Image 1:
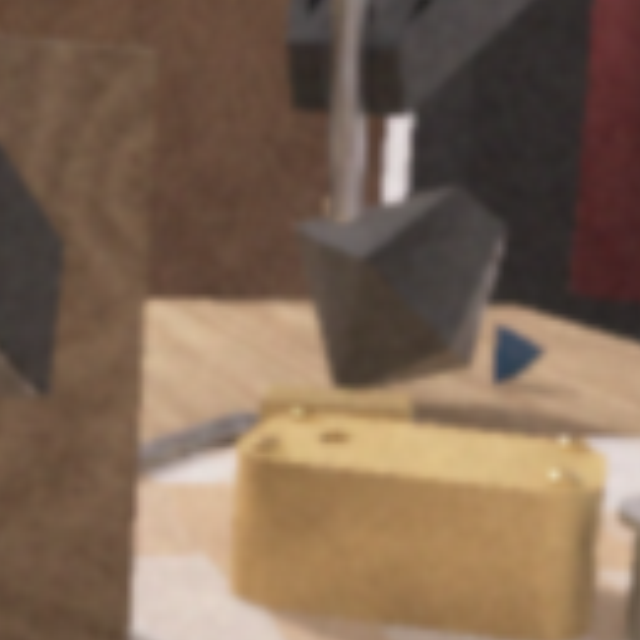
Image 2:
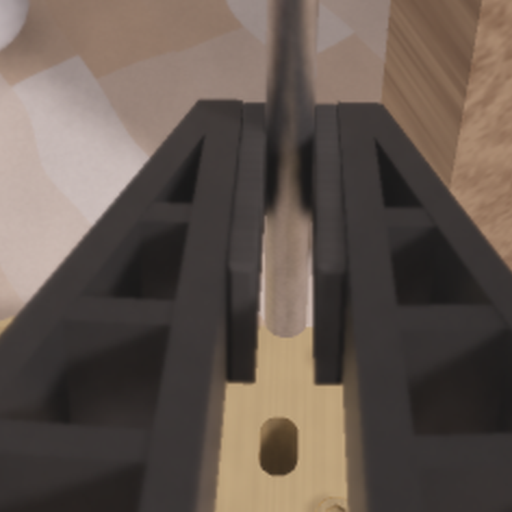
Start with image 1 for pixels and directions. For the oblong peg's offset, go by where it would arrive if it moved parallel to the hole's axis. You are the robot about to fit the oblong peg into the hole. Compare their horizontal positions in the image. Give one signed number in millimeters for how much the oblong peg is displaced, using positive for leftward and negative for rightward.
+0.8 mm
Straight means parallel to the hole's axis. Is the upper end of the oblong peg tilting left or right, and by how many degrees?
Left, 2 degrees
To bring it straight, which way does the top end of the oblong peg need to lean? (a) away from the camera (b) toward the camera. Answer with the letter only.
a
